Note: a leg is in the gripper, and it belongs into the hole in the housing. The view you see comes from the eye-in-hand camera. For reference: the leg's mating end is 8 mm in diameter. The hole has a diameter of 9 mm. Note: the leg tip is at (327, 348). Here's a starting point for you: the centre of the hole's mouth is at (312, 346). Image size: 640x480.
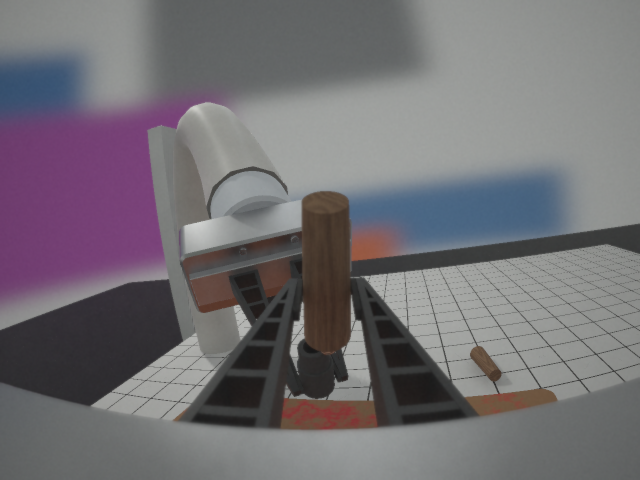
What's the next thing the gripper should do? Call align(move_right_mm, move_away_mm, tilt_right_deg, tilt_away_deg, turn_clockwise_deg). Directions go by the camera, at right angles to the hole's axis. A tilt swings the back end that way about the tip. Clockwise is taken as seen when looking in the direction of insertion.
align(-6.7, 2.9, -2, 5, 0)
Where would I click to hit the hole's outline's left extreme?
(302, 347)
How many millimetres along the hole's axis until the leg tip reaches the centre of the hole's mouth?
0.8 mm
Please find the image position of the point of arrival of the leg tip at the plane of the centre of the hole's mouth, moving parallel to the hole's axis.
(327, 349)
